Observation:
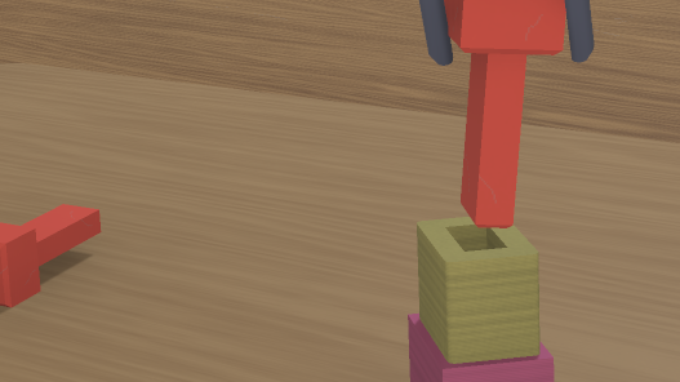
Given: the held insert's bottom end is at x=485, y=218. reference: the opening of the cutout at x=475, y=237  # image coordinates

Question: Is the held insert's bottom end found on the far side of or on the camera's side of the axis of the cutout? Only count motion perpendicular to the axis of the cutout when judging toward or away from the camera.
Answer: Camera's side
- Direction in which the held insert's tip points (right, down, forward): [-0.03, 0.98, 0.21]
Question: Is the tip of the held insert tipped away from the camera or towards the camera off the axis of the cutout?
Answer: Towards
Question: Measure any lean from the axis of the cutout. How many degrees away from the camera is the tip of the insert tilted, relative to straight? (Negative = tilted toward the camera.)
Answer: -2°
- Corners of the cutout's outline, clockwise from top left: x=445, y=227, x=486, y=223, x=507, y=247, x=464, y=251
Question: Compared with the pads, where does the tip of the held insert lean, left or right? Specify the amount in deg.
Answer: Left, 8°
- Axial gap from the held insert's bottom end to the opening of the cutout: 12 mm
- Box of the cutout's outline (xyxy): [445, 223, 507, 251]
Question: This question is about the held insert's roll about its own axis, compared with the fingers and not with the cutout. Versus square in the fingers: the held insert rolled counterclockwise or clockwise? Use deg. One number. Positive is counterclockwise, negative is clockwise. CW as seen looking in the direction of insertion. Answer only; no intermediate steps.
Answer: +21
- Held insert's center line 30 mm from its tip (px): x=499, y=36
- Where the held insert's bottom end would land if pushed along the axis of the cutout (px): x=487, y=286
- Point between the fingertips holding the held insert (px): x=511, y=58
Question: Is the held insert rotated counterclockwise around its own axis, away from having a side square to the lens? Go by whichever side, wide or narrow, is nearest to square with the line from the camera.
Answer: Yes
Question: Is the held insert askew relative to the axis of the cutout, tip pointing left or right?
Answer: Left
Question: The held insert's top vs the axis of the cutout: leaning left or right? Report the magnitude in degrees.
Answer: Right, 5°
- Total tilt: 6°
